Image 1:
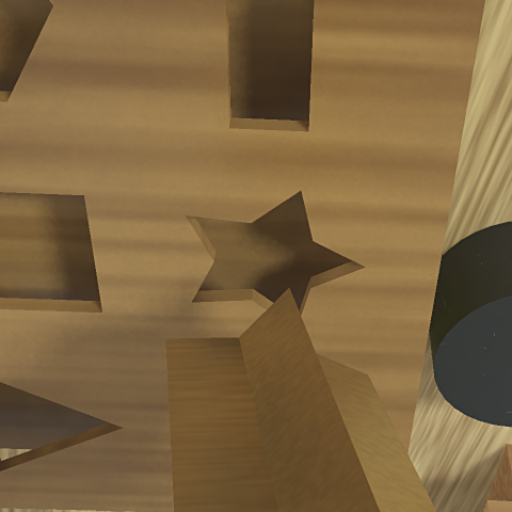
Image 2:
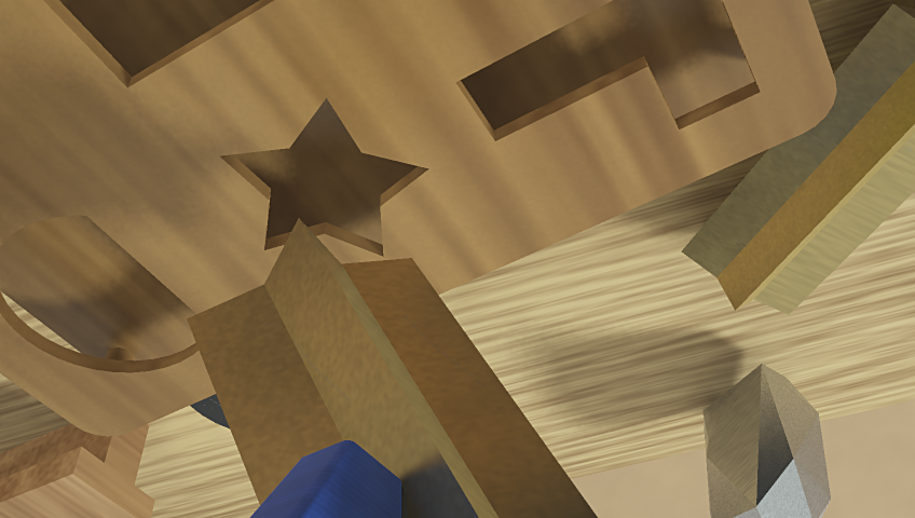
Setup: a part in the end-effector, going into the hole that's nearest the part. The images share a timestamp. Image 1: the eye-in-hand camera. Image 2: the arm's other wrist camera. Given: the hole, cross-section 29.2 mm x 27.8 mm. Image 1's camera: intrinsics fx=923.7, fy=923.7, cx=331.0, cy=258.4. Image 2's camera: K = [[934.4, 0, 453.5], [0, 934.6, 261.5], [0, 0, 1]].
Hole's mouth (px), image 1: (268, 263)
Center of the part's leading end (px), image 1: (261, 387)
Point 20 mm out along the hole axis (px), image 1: (261, 357)
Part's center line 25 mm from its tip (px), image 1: (287, 488)
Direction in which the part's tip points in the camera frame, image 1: [-0.19, -0.33, 0.93]
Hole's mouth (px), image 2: (325, 189)
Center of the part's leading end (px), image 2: (306, 315)
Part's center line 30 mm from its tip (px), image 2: (403, 494)
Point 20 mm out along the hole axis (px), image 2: (315, 285)
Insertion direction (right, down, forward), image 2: [-0.04, -0.67, 0.74]
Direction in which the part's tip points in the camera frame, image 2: [-0.44, -0.57, 0.69]
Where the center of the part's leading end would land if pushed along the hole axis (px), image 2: (320, 193)
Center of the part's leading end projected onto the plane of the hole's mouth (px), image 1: (269, 268)
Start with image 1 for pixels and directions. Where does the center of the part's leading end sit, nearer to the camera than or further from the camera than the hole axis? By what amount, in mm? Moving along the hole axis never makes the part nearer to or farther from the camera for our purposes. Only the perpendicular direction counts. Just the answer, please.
Further, 1.1 mm
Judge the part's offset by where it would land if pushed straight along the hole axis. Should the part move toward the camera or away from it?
toward
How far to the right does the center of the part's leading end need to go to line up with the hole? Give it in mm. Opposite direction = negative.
-0.3
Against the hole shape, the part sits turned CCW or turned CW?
CCW
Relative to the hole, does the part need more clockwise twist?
Yes.
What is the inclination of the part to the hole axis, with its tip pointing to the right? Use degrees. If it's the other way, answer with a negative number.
-8.5
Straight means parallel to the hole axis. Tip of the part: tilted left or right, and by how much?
Left by 8.5°
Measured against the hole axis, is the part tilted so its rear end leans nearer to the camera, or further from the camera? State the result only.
Nearer
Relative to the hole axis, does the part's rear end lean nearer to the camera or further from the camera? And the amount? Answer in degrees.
Nearer, 22.6°
